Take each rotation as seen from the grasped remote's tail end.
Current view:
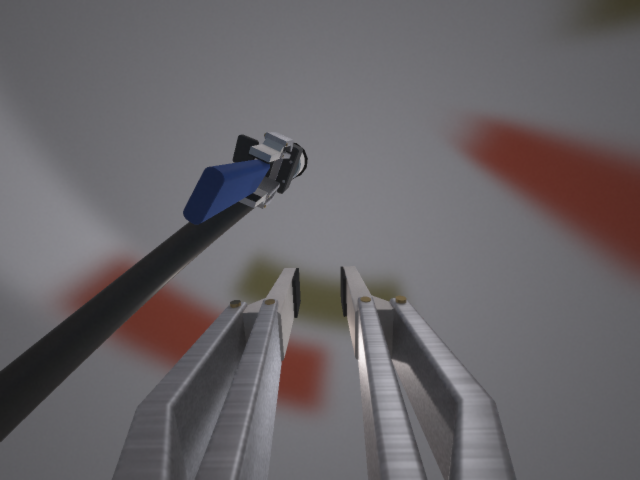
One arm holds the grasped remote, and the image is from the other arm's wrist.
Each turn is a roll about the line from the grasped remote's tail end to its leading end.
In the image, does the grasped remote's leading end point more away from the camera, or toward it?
toward
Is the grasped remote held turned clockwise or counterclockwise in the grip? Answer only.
counterclockwise
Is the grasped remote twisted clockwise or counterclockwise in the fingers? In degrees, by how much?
12° counterclockwise
